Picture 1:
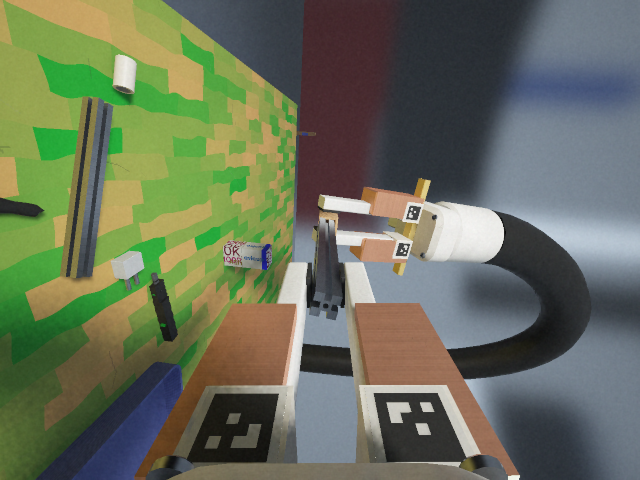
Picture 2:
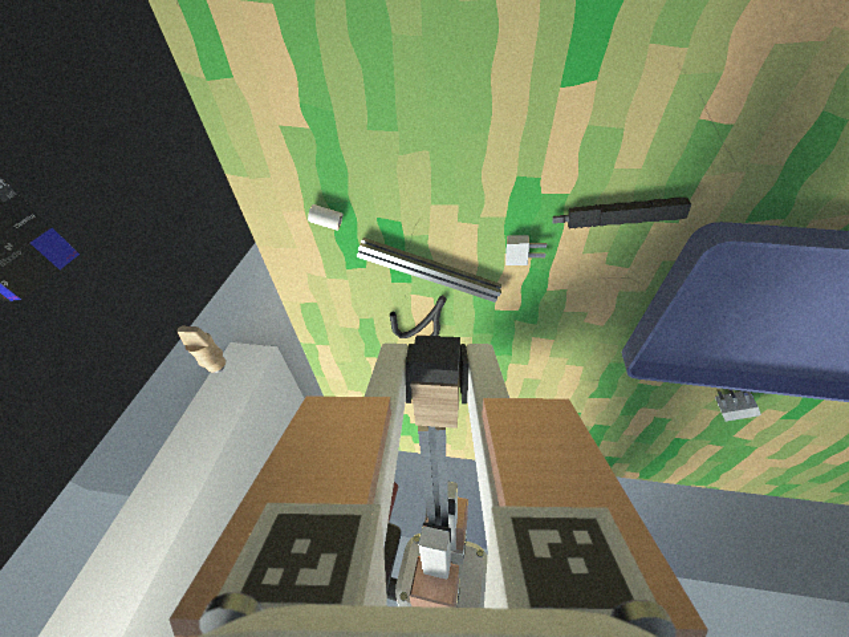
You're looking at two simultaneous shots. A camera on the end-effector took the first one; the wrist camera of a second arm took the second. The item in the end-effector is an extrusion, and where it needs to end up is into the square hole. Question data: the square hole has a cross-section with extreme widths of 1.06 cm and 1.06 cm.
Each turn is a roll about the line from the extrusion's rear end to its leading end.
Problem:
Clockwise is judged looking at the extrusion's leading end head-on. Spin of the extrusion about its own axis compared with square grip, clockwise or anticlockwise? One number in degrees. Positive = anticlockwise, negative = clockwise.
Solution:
15

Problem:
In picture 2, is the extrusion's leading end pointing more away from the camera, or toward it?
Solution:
toward

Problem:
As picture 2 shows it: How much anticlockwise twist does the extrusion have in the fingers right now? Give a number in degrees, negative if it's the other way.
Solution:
15

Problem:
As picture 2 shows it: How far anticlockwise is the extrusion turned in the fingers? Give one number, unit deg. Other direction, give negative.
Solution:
15

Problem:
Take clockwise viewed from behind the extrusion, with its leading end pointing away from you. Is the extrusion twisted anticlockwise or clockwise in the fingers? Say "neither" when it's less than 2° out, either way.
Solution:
clockwise
